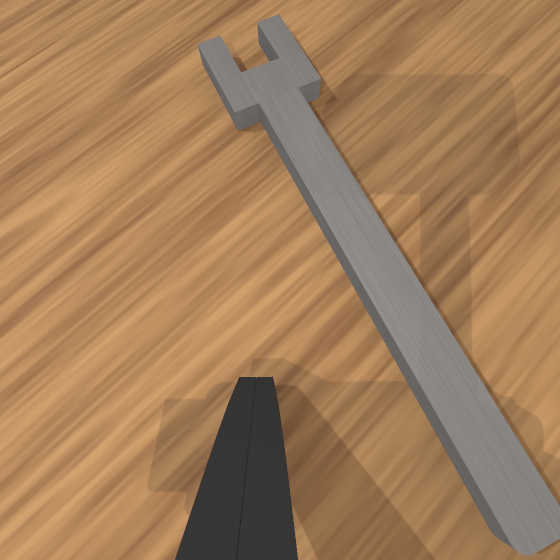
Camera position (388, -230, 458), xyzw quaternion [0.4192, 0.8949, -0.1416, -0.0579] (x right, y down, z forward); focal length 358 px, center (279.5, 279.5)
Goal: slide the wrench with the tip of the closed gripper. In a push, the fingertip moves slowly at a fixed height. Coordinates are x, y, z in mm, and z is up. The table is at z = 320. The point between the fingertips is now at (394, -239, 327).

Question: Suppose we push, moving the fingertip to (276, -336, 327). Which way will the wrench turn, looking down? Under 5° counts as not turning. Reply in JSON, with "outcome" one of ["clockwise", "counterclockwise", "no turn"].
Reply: {"outcome": "clockwise"}

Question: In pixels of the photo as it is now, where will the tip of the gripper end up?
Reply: (263, 55)

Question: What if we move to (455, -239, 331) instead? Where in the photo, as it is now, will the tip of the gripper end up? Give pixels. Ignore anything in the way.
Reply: (121, 552)

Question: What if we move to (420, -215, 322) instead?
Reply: (258, 498)

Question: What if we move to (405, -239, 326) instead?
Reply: (235, 414)
